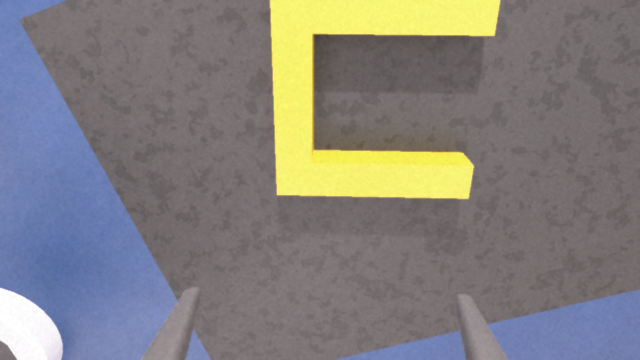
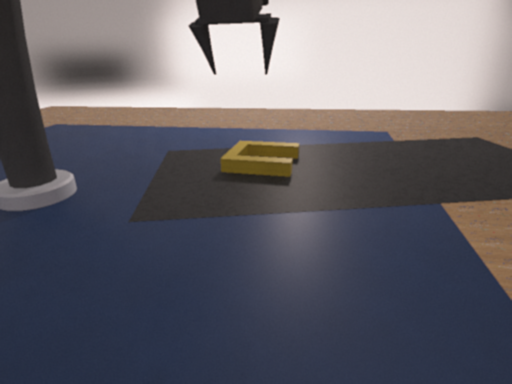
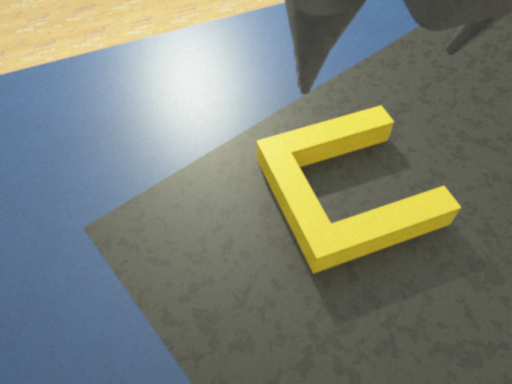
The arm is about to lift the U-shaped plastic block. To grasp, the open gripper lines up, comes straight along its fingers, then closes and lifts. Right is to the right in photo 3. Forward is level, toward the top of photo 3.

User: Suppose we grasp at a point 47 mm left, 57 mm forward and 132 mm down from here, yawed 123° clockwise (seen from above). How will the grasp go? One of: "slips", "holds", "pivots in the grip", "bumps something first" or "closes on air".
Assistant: slips
